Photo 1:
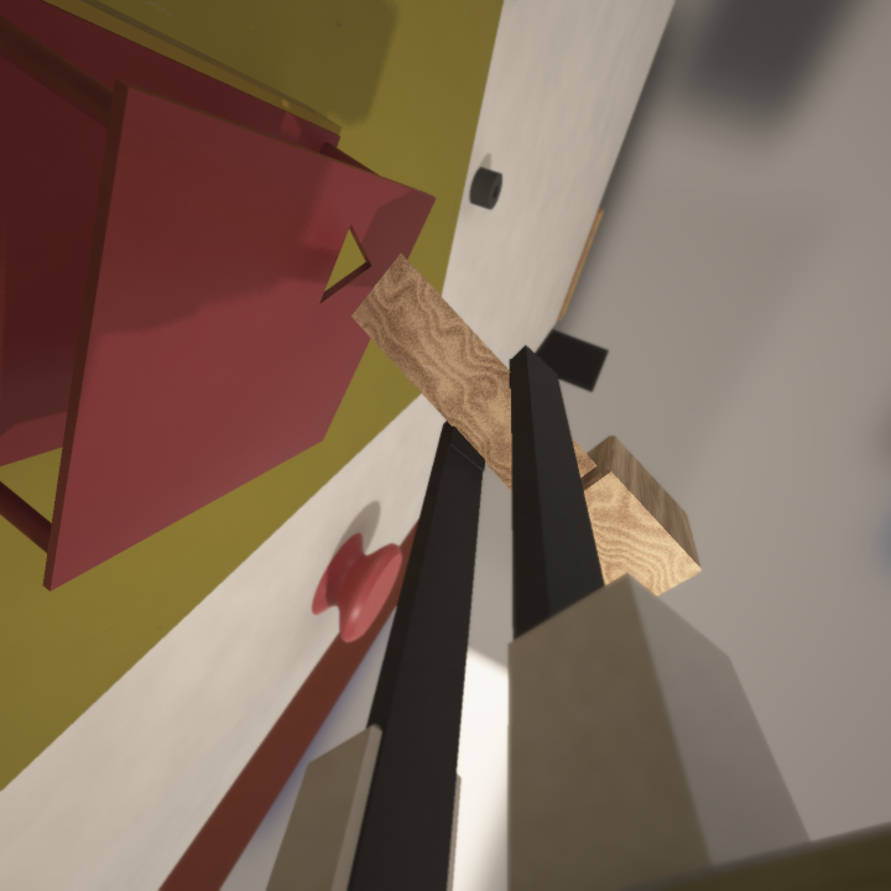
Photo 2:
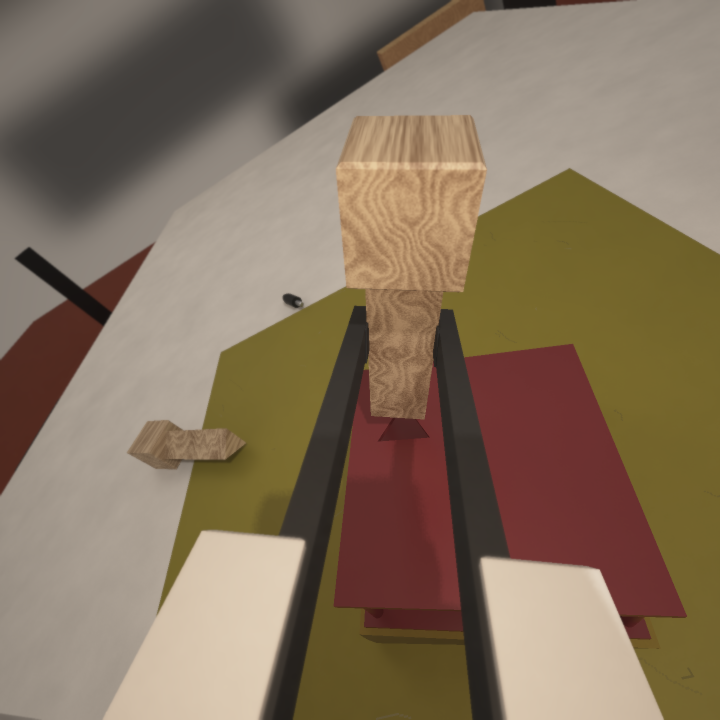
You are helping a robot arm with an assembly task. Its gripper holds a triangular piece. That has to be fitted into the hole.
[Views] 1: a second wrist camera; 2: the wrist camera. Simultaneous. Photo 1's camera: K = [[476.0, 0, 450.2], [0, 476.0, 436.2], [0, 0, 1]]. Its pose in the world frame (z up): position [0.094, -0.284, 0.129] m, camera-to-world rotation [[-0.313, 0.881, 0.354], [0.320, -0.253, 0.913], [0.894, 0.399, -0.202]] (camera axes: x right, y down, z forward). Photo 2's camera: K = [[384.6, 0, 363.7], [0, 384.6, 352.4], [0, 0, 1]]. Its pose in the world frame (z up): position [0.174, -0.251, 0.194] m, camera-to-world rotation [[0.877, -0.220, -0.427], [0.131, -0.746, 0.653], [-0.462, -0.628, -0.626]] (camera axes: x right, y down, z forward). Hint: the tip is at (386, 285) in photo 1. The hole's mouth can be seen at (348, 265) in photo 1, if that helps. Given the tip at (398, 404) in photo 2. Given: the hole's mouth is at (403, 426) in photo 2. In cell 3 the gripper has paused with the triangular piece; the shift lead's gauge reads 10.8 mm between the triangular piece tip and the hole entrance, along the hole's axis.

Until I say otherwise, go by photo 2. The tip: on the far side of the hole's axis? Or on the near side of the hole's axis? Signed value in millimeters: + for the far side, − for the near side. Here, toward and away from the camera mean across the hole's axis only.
4.0
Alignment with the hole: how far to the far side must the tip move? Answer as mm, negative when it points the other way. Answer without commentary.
-4.0
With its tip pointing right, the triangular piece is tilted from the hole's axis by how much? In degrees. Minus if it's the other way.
-12
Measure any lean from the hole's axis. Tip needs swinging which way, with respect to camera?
Toward the camera.
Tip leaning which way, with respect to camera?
Away from the camera.
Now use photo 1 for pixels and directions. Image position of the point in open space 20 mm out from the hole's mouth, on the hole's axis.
(406, 305)
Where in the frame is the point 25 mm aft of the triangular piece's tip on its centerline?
(446, 351)
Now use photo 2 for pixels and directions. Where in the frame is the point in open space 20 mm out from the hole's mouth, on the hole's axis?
(393, 400)
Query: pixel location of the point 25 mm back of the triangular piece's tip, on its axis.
(400, 368)
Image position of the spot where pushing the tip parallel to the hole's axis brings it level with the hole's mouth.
(403, 418)
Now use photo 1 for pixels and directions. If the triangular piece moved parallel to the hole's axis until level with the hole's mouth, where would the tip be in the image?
(356, 265)
